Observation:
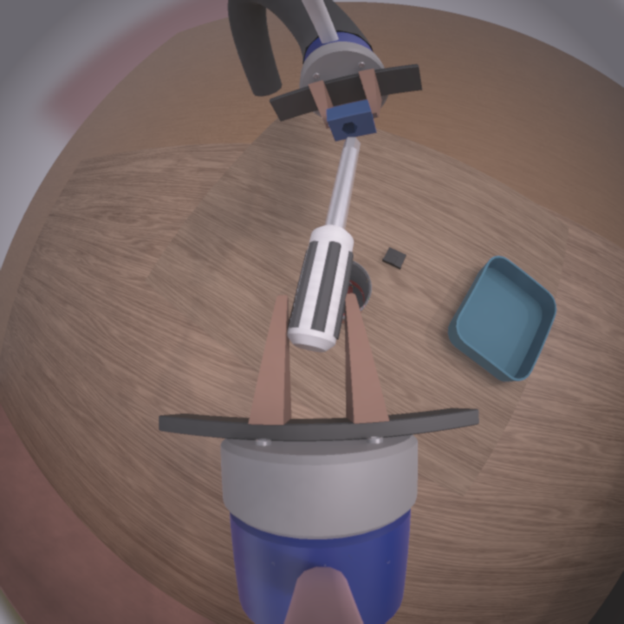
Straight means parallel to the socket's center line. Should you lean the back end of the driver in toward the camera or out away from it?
toward

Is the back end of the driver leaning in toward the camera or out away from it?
away

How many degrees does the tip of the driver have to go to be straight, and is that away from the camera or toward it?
2°, away from the camera

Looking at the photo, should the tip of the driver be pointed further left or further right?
It should be pointed further left.

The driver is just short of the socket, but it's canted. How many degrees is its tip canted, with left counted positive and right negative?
-12°

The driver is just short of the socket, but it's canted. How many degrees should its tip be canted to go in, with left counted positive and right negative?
+12°

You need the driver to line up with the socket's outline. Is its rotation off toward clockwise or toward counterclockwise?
It's off toward clockwise.

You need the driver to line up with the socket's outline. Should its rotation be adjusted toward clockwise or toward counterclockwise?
It should be adjusted toward counterclockwise.

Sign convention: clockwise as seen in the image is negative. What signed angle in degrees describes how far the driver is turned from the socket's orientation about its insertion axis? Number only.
-10
